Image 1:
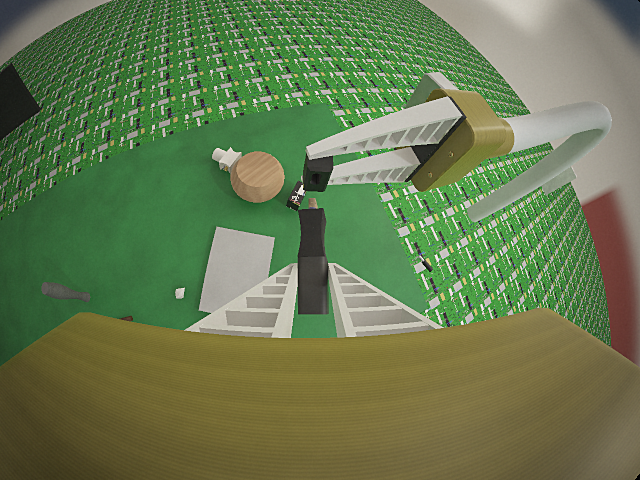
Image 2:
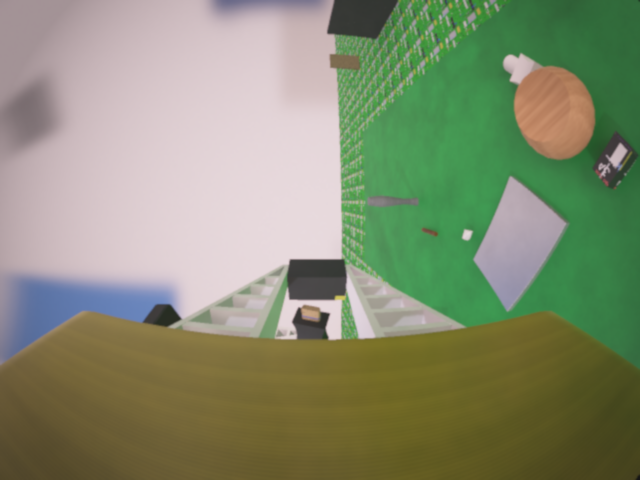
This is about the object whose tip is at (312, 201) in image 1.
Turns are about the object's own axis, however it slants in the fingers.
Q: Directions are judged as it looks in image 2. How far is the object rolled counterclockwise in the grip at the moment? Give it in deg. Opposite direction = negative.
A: -7.1

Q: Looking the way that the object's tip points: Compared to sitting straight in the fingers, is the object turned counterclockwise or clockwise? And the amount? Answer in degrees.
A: counterclockwise, 7.1°
